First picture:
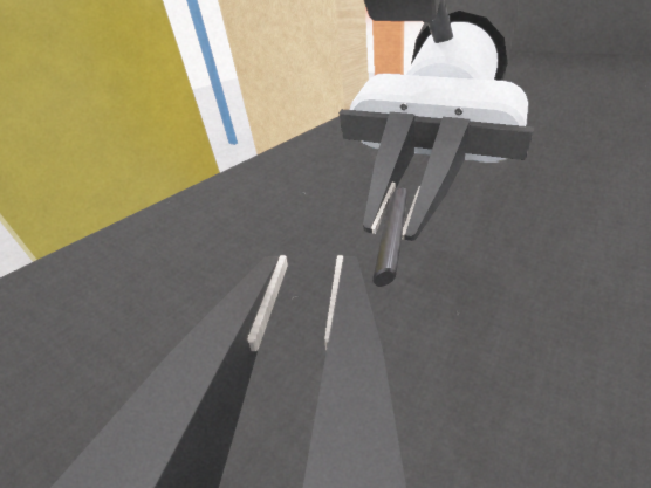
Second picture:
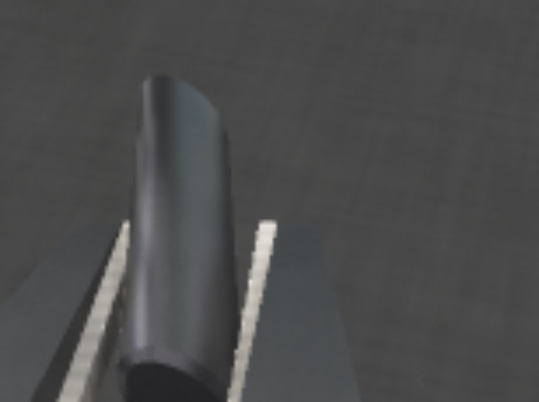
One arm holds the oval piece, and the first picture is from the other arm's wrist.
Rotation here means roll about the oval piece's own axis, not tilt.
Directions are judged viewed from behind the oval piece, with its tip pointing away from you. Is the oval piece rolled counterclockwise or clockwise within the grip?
Counterclockwise

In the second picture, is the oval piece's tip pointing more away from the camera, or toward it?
Away
